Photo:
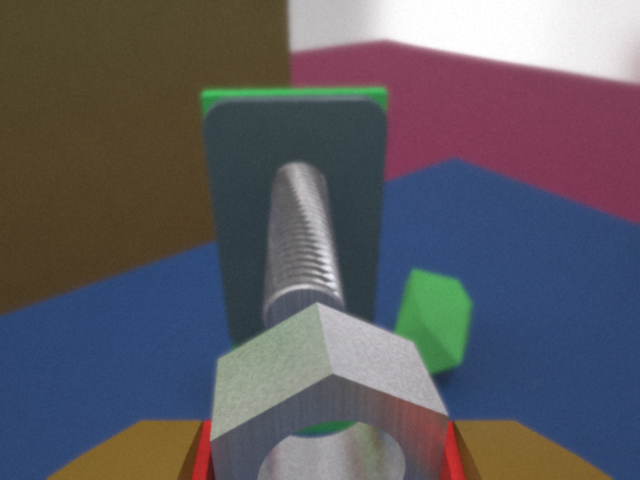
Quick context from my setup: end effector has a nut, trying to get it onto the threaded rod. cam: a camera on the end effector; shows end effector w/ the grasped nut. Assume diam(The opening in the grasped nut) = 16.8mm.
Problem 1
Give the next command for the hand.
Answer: Swing the nut's back end 4° left and 6° to the far side, pivoting on its leading end. Shift the nut 1.5 mm left and 7.1 mm to the far side. Then guide it straight on.
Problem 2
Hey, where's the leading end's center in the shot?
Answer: (318, 392)
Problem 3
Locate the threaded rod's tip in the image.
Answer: (304, 319)
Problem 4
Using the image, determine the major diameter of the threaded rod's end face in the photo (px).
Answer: 77 px
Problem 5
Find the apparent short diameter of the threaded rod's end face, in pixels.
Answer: 60 px
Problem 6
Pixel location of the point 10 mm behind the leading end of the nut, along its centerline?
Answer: (328, 451)
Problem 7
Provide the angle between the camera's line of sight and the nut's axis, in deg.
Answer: 43°
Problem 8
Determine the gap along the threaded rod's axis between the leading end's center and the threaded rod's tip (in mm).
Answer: 24.0 mm
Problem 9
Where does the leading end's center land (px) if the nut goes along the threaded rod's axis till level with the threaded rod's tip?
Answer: (311, 288)
